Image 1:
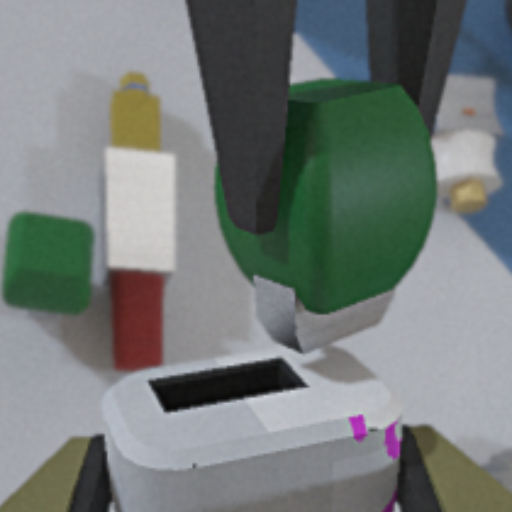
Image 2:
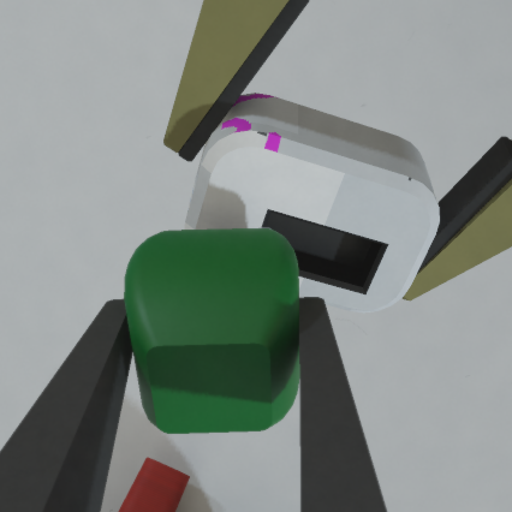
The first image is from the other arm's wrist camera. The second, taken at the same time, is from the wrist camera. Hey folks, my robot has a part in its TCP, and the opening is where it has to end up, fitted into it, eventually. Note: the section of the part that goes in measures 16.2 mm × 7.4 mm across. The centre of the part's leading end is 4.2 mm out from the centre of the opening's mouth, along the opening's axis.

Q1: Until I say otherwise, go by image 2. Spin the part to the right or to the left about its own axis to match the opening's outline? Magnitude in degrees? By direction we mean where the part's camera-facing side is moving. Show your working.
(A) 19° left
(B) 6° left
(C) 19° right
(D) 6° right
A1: Across its tip, its midline runs from [176, 248] to [270, 246]
Matched to the opening, that would run from [177, 235] to [268, 258]
So it's rolled about 19° to the left
Answer: C
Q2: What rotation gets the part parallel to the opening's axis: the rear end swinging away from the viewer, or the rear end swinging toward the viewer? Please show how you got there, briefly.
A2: Tip at [223, 247]
20 mm back along its center line: [215, 339]
If it were straight, that would be at [210, 334]
The difference has a component of 4.3 px away from the viewer
At about 6.92 px/mm, that's 4.3 / 6.92 = 0.6 mm
Its rear end leans asin(0.6 / 20) = 2° that way, so its tip points toward the viewer
Answer: Toward
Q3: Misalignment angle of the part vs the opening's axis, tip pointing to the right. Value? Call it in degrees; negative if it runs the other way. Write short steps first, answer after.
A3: Tip at [223, 247]
20 mm back along its center line: [215, 339]
If it were straight, that would be at [210, 334]
The difference has a component of 5.2 px to the right
At about 8.67 px/mm, that's 5.2 / 8.67 = 0.6 mm
Its rear end leans asin(0.6 / 20) = 2° that way, so its tip points to the left
Answer: -2
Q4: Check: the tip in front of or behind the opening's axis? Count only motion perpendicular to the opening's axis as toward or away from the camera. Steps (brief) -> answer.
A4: Image 2: tip at [223, 247], opening at [318, 253]
Image 1: tip at [327, 332], opening at [226, 383]
Let g be the gap along the axis, d the offset away from image 2's camera, and s the offset to the right in image 2
s ≈ -13.3 mm
In image 2 it looks -1.5 mm out along the axis: 0.51 g + 0.85 d + 0.1 s = -1.5
In image 1 it looks 5.9 mm out along the axis: 0.89 g + 0.39 d - 0.24 s = 5.9
Solving: g = 4.2 mm, d = -2.7 mm
Answer: In front
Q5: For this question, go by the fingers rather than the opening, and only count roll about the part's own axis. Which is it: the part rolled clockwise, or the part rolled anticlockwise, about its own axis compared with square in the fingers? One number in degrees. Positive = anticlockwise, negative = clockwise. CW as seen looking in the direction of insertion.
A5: 0
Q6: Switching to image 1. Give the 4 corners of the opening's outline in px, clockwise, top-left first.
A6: [153, 381], [279, 359], [302, 385], [169, 409]
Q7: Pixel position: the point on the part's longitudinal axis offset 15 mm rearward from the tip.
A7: [324, 214]
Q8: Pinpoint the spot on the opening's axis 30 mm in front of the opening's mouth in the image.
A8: [217, 130]
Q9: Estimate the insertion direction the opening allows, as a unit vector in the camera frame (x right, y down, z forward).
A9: [0.03, 0.87, 0.49]
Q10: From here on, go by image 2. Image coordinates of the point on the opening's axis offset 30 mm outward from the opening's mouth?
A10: [325, 390]
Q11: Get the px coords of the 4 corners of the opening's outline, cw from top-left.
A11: [270, 214], [382, 246], [363, 290], [255, 259]
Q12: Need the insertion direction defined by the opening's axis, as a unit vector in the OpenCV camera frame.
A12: [-0.01, -0.56, 0.83]
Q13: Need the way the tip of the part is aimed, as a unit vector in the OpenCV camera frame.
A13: [-0.04, -0.59, 0.81]
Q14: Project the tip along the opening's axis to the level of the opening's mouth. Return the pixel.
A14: [225, 232]
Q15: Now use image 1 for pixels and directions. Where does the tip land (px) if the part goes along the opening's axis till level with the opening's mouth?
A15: [326, 362]
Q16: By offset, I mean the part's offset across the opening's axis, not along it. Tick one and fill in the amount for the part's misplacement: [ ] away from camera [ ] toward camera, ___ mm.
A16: Away from camera, 5.6 mm
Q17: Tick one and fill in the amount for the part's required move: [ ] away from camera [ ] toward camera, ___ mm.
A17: Toward camera, 5.6 mm
